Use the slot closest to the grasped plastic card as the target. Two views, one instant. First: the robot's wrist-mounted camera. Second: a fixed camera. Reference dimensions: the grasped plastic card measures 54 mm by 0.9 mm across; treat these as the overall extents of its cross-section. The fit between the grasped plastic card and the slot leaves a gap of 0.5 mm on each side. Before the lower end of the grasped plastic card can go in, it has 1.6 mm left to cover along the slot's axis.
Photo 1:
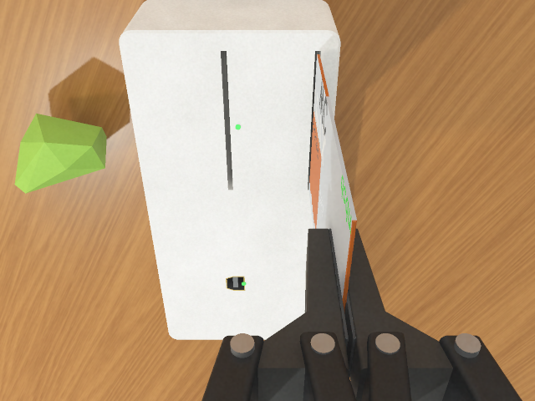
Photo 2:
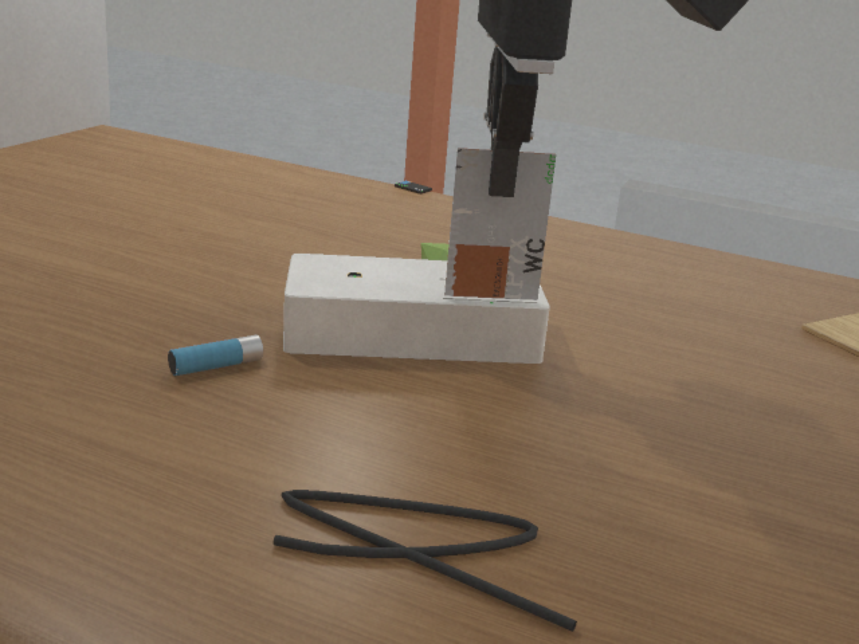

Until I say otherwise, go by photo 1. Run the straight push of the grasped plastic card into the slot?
Yes. It's lined up and straight, so push it straight in.
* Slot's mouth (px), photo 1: (313, 126)
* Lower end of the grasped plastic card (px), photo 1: (313, 128)
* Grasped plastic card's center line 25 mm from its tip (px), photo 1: (319, 166)
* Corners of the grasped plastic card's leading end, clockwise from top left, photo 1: (316, 58), (319, 58), (311, 188), (309, 188)
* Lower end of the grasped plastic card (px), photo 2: (491, 297)
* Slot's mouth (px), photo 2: (490, 300)
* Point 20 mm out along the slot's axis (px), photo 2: (494, 268)
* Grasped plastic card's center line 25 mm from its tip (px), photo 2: (495, 257)
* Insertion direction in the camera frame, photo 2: [-0.08, 0.92, 0.39]
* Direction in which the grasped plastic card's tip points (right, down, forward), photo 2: [-0.08, 0.92, 0.39]
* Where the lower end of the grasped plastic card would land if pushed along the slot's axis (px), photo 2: (490, 300)
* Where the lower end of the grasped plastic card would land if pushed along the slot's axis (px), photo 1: (313, 126)
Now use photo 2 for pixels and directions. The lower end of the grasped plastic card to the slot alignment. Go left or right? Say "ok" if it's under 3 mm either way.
ok
